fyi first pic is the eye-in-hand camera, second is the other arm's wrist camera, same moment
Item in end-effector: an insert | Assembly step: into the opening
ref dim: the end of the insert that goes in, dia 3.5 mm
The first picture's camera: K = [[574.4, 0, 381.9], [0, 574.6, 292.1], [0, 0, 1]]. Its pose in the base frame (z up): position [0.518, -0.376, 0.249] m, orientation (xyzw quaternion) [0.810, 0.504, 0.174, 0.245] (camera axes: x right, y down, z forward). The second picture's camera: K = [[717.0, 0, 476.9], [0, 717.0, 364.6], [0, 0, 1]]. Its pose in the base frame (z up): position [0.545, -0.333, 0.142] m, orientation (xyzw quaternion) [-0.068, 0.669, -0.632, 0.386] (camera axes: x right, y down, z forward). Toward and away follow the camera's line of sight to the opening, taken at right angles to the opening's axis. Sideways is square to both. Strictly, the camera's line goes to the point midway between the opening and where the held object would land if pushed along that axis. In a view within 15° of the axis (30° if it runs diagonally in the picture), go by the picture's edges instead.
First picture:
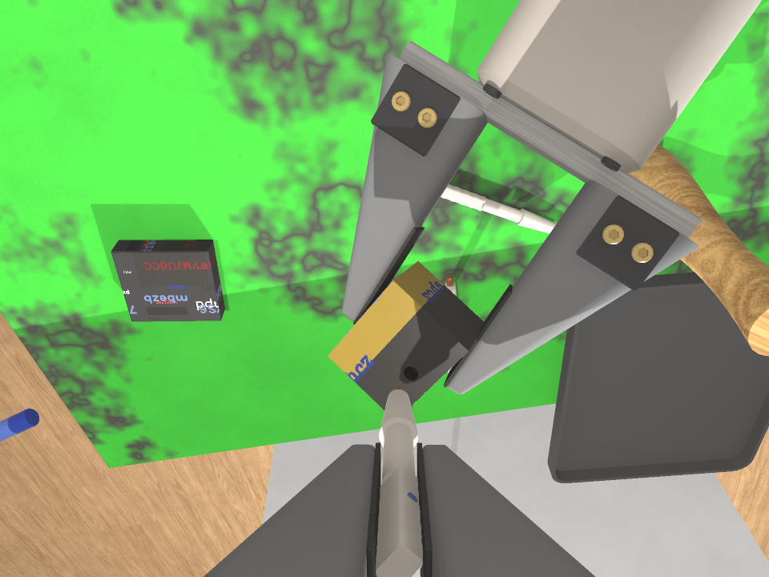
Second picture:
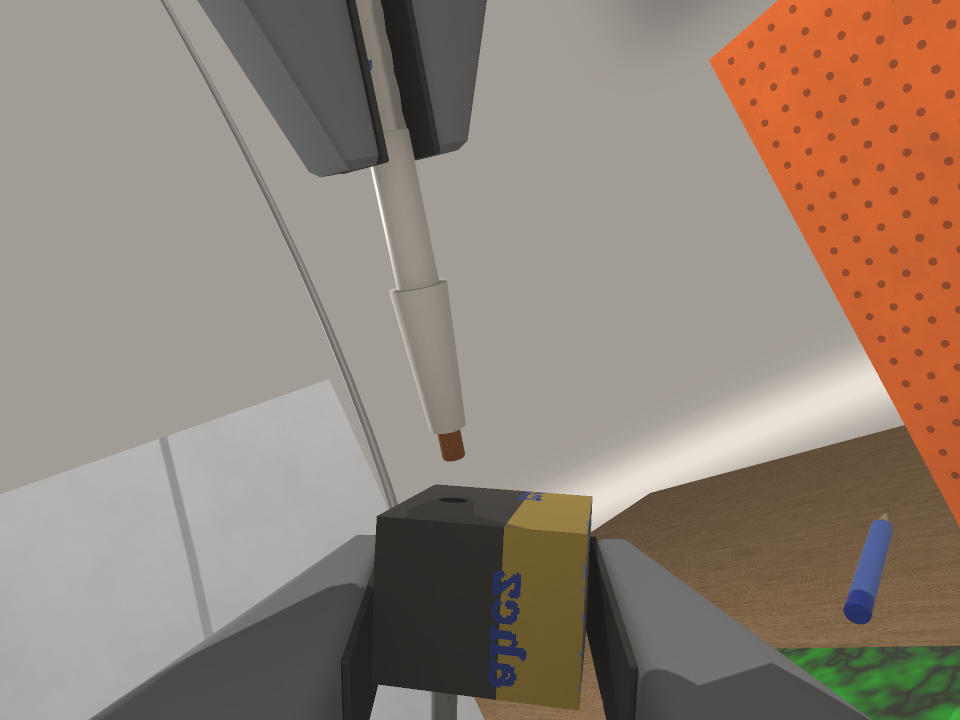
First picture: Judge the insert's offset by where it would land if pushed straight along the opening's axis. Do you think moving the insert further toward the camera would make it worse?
No

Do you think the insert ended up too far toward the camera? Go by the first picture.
No
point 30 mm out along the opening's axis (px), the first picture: [367, 429]
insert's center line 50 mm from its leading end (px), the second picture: [382, 116]

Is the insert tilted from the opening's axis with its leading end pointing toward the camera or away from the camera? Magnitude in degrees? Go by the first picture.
away, 18°
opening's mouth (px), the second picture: [453, 500]
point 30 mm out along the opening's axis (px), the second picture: [463, 297]
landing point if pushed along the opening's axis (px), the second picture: [452, 496]
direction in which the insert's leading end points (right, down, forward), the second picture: [0.18, 0.95, 0.26]
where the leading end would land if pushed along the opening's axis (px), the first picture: [406, 383]
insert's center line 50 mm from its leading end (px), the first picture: [398, 492]
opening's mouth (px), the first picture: [410, 373]
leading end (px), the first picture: [398, 392]
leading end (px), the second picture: [454, 456]

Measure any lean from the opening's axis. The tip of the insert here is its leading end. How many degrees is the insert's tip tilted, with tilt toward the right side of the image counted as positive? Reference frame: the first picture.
-12°

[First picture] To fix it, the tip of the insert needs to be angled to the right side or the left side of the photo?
It needs to be angled to the right side.
